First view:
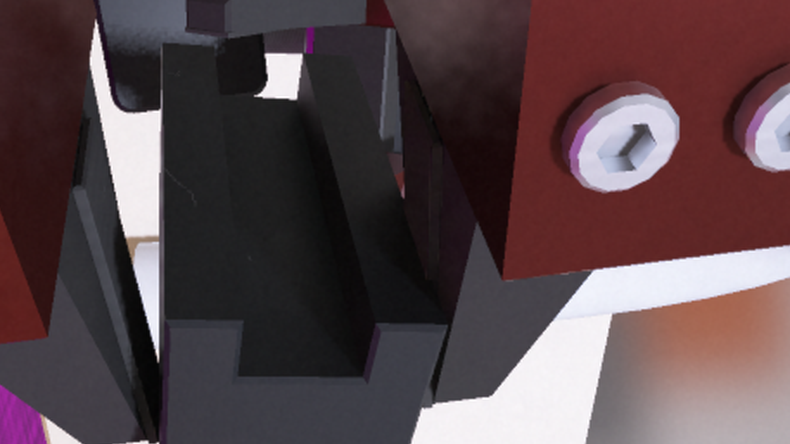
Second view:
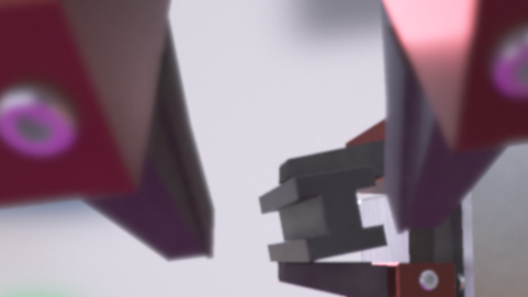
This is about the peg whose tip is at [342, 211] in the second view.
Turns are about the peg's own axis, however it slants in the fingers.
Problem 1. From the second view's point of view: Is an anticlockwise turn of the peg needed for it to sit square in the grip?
No
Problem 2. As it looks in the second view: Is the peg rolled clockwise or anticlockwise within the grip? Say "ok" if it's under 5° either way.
Anticlockwise
